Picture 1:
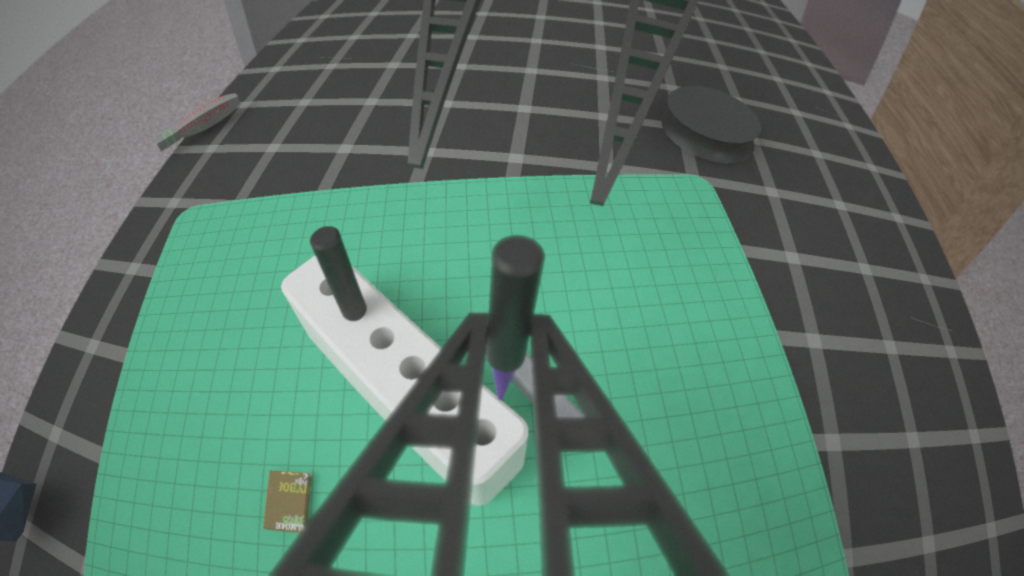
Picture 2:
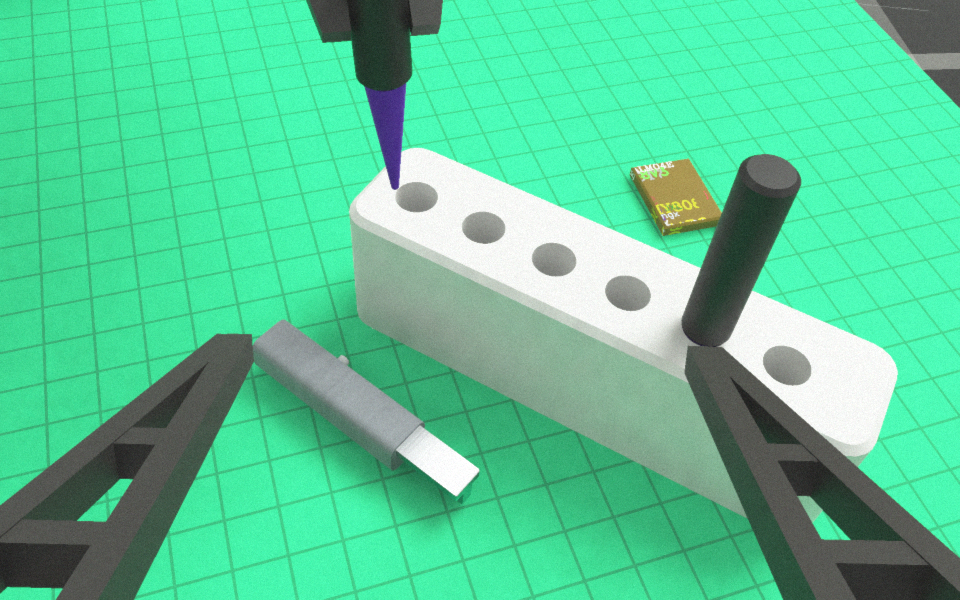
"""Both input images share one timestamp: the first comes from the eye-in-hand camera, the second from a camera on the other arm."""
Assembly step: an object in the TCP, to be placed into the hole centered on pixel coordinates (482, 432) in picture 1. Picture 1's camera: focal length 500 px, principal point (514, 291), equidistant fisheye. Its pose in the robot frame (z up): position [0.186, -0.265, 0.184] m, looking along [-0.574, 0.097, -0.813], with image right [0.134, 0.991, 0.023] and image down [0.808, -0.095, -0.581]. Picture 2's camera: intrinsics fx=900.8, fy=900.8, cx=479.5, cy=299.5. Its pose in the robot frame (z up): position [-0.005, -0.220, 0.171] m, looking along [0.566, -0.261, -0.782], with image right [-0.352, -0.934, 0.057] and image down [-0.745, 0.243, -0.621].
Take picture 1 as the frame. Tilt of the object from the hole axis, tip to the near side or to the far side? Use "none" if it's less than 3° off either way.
none

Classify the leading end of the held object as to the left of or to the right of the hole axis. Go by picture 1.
Right

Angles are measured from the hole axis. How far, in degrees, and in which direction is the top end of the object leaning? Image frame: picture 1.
3° to the right

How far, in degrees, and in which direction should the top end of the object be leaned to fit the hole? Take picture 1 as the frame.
3° to the left

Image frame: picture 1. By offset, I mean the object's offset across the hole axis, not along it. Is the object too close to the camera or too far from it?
Too far
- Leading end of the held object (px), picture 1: (500, 398)
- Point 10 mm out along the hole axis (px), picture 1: (480, 421)
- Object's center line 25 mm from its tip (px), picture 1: (504, 362)
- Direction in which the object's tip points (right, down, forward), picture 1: [-0.08, 0.58, 0.81]
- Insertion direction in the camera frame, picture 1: [-0.02, 0.58, 0.81]
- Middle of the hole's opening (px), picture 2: (416, 196)
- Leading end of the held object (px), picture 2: (395, 187)
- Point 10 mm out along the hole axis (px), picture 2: (416, 163)
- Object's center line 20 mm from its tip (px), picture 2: (387, 111)
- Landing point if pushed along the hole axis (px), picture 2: (396, 224)
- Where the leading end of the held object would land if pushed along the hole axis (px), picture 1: (500, 411)
